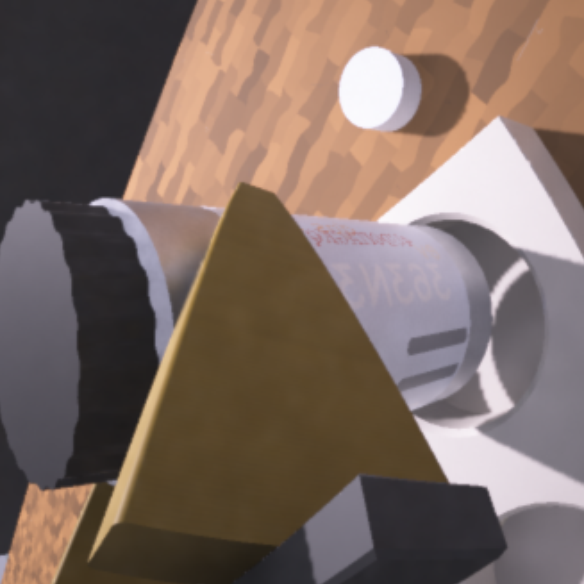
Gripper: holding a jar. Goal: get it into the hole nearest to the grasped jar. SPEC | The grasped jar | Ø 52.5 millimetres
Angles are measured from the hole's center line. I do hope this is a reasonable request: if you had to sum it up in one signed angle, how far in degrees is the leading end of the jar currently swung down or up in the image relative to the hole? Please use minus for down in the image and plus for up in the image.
-2.3°
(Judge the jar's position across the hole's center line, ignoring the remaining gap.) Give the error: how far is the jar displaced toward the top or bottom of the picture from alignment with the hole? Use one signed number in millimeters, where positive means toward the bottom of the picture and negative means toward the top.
-5 mm
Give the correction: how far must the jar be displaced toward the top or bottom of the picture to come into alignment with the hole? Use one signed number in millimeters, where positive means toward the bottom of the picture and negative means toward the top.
+5 mm
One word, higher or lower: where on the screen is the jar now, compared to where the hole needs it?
higher
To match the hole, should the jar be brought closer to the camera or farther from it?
Closer
